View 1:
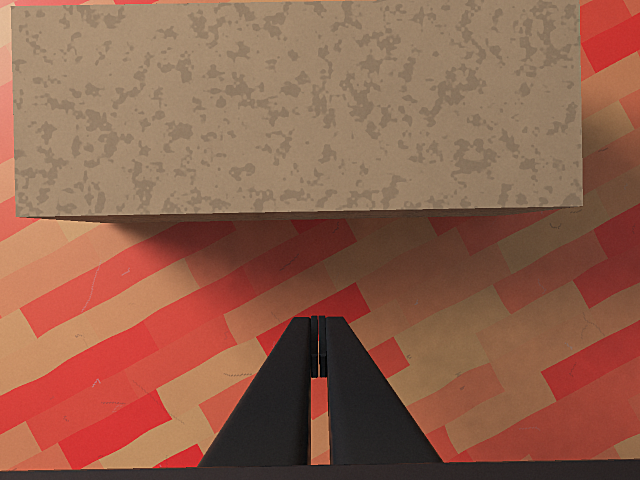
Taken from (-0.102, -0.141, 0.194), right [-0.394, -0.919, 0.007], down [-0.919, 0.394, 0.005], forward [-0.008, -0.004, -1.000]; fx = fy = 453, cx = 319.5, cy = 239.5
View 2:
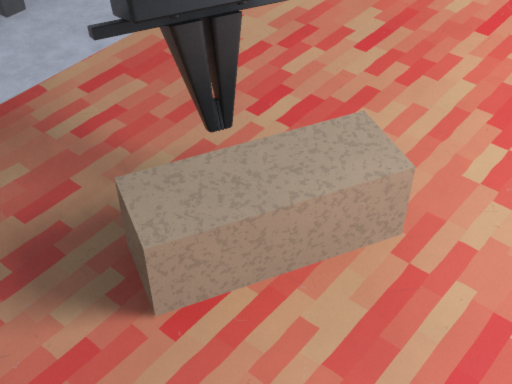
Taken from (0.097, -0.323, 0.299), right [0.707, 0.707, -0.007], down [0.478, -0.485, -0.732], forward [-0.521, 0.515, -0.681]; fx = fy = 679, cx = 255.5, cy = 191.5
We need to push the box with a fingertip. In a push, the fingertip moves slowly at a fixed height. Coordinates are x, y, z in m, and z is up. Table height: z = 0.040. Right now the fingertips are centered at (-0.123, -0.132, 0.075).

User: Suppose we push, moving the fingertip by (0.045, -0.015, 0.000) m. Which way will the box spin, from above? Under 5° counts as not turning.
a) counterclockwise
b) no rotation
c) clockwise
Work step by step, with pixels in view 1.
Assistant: The push goes from (318, 325) to (301, 145).
In view 1, it goes mostly up.
The center of mass is at (301, 130). Projected to the push's height, it's at (300, 119).
The push's line passes through the center of mass.
Pushing up, through the center of mass, slides it with almost no turn.
Answer: b
